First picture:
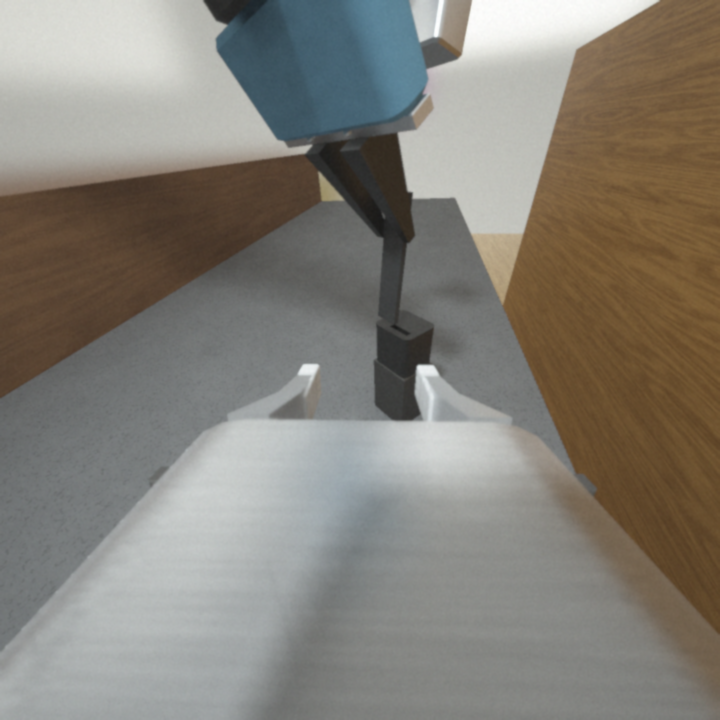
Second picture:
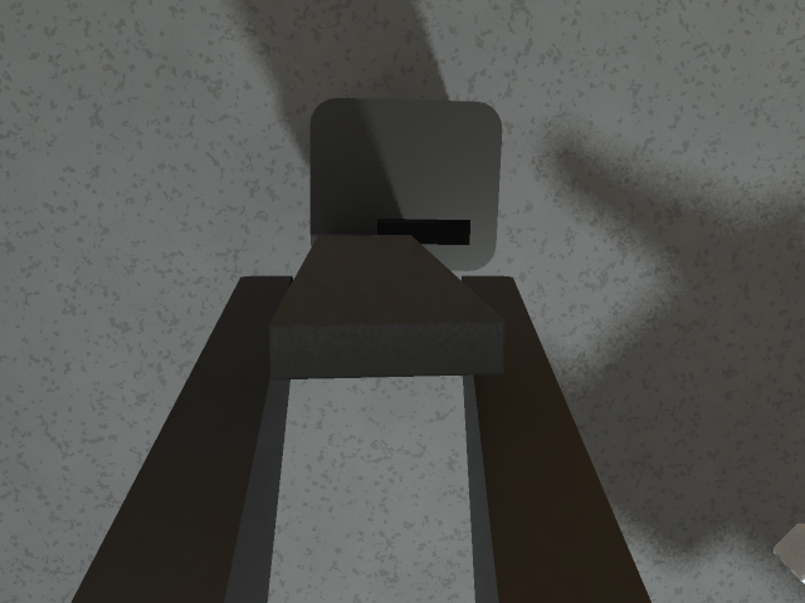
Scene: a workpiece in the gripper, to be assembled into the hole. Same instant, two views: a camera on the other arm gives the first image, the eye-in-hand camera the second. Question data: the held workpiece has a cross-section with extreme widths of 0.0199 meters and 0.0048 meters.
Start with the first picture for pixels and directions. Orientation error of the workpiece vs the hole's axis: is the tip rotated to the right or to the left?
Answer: left
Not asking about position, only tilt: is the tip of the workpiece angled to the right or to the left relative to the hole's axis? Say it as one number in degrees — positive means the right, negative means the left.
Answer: -4
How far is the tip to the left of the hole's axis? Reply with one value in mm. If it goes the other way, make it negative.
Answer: +11.0
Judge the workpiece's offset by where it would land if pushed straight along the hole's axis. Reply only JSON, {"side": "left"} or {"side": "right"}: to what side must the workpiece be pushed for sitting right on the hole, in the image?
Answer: {"side": "right"}
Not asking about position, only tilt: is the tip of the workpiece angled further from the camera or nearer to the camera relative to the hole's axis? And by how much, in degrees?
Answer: nearer, 1°
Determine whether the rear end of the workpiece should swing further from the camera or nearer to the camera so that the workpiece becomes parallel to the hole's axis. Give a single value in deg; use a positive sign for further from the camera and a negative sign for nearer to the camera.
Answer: -1
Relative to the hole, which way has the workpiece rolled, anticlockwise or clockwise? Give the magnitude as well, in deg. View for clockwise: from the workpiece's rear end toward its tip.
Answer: anticlockwise, 1°
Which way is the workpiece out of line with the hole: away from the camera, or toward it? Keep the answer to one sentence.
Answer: It is out of line away from the camera.
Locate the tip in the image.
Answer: (387, 319)
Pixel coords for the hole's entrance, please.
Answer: (400, 329)
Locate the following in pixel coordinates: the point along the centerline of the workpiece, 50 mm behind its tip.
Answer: (393, 261)
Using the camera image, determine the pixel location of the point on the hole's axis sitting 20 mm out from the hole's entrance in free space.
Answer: (401, 308)
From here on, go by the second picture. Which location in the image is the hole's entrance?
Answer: (423, 231)
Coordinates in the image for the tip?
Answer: (364, 246)
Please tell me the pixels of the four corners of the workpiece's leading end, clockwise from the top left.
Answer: (317, 235), (410, 234), (410, 256), (318, 257)
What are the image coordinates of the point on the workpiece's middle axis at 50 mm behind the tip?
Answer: (371, 277)
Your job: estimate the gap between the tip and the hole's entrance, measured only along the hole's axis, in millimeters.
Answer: 5.8 mm
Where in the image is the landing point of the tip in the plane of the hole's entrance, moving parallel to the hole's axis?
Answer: (365, 242)
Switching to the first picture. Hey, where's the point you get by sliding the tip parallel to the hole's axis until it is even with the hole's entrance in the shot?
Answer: (387, 325)
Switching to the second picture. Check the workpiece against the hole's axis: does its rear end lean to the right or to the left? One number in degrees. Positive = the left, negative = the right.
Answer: -2
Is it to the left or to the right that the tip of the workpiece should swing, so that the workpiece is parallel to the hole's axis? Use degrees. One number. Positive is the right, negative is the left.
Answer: +2
